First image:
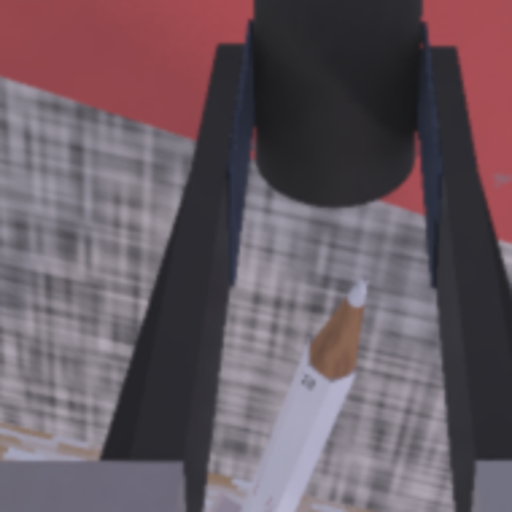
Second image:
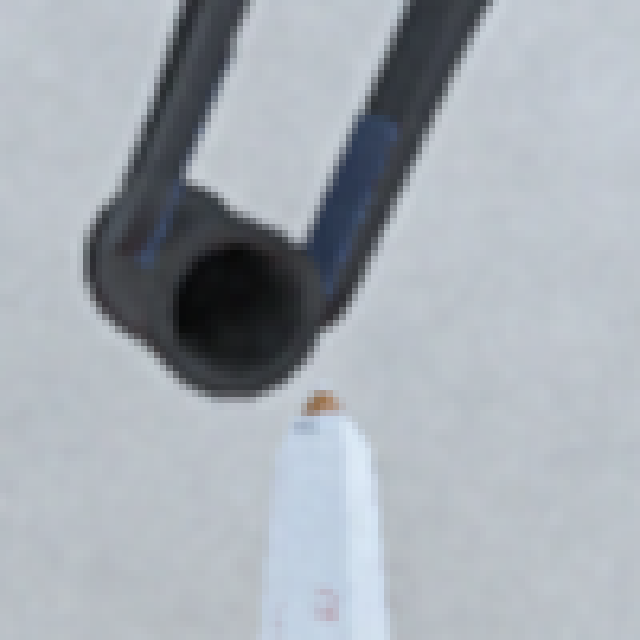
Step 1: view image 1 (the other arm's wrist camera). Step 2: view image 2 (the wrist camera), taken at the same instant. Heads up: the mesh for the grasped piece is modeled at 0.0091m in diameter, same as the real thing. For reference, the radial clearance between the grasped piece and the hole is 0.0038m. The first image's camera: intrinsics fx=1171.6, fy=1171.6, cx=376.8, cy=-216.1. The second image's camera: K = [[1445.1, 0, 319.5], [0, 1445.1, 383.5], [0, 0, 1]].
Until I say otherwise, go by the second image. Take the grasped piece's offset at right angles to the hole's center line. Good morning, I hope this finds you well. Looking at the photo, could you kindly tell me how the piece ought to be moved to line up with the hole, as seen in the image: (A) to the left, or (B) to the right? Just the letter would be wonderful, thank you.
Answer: A
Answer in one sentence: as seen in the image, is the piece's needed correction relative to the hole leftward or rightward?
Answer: Its needed correction is leftward.
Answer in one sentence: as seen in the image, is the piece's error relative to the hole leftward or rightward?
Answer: Its error is rightward.
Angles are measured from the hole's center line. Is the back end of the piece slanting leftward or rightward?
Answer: It slants leftward.
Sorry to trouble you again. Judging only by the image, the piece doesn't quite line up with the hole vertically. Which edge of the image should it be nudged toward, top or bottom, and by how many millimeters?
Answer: Top, 4.3 mm
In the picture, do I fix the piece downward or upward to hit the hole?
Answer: Fix it upward in the picture.
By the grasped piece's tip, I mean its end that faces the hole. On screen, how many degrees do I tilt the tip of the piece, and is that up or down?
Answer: 5°, down
